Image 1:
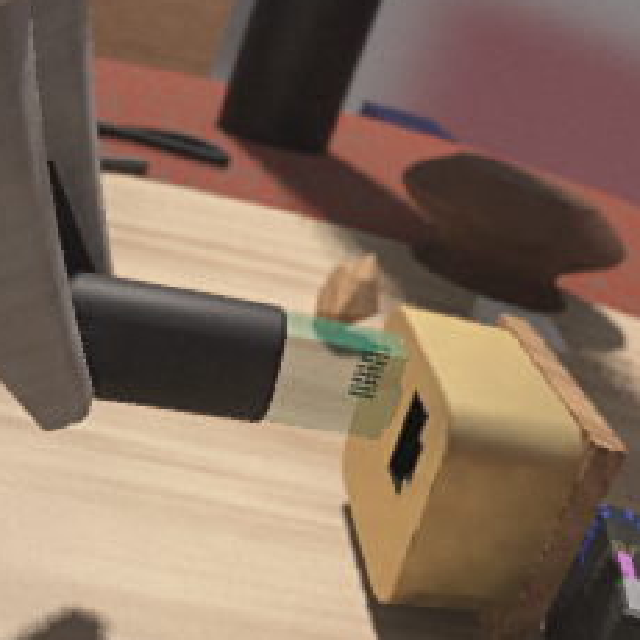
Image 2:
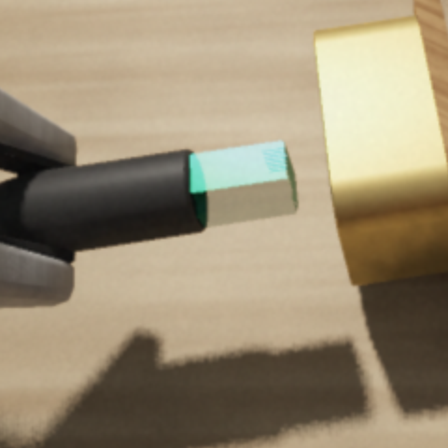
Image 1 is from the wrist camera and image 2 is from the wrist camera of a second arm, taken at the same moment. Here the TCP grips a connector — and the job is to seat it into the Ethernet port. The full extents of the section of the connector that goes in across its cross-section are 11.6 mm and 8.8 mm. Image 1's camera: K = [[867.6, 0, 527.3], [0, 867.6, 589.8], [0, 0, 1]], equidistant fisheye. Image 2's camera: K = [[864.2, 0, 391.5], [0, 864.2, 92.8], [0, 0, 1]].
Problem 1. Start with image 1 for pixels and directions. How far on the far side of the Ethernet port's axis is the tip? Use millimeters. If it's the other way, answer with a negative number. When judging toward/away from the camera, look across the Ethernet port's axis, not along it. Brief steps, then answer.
Image 1: tip at (389, 387), Ethernet port at (406, 442)
Image 2: tip at (292, 176), Ethernet port at (333, 180)
Let g be the gap along the axis, d the offset away from image 1's camera, and s the offset downward in image 1
s ≈ -6.6 mm
In image 1 it looks 3.3 mm out along the axis: 0.95 g + 0.32 d + 0.01 s = 3.3
In image 2 it looks -1.7 mm across the axis (down is positive): -0.56 d + 0.83 s = -1.7
Solving: g = 5.8 mm, d = -6.7 mm
=> -6.7

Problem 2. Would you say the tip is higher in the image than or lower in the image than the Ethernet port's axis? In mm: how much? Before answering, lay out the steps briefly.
Tip at (389, 387), Ethernet port at (406, 442)
Gap along the axis ≈ 5.9 mm
Pushed straight in, it lands at (433, 396)
Its miss has a component of 50.8 px up in the image
Scale that way ≈ 7.69 px/mm
Offset = 50.8 / 7.69 = 6.6 mm
=> higher, 6.6 mm
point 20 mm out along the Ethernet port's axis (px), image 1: (260, 418)
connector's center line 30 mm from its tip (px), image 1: (148, 344)
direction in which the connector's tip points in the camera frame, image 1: [0.87, 0.10, 0.47]
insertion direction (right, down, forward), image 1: [0.88, 0.10, 0.47]
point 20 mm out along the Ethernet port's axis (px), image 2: (216, 198)
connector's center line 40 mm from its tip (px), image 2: (41, 214)
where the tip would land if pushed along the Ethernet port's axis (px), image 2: (328, 170)

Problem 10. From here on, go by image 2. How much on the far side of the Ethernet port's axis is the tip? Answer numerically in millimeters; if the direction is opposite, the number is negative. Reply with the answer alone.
-9.3

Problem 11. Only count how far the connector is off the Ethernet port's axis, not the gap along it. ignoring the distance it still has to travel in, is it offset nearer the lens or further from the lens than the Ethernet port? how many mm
nearer the lens, 9.3 mm
